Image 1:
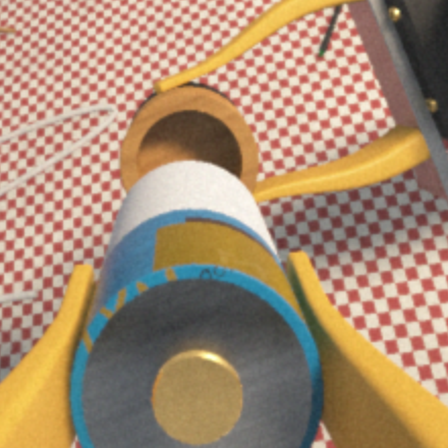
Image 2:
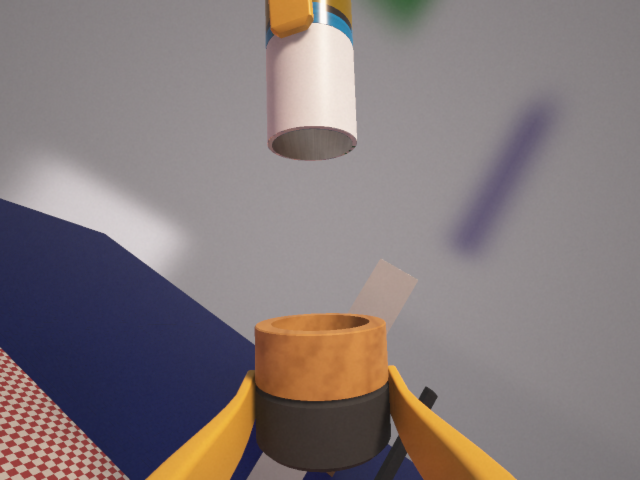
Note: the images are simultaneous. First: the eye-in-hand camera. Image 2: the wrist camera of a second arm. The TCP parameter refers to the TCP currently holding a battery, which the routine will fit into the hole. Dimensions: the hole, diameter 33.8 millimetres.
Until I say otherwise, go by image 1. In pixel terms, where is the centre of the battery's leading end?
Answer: (188, 235)

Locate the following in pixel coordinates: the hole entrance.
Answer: (189, 163)

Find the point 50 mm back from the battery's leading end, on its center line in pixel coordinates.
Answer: (194, 350)

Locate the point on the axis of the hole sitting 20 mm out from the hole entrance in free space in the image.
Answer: (190, 178)

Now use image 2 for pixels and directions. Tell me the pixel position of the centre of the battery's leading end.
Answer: (312, 146)

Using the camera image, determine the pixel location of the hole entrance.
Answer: (320, 321)

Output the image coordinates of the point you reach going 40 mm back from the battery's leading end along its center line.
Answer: (309, 45)

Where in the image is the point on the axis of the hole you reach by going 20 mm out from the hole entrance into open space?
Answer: (318, 263)

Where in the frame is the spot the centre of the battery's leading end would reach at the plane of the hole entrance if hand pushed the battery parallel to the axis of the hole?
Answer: (317, 320)

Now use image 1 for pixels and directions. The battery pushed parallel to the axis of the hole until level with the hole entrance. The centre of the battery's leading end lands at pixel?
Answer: (185, 168)

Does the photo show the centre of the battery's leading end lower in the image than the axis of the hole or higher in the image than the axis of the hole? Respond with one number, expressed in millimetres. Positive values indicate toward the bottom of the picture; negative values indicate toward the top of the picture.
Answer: 2

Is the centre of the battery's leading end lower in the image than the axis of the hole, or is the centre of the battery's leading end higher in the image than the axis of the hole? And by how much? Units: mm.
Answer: Lower, 2 mm

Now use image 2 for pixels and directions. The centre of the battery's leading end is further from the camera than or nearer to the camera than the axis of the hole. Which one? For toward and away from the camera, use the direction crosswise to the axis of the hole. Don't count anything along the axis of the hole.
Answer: Further
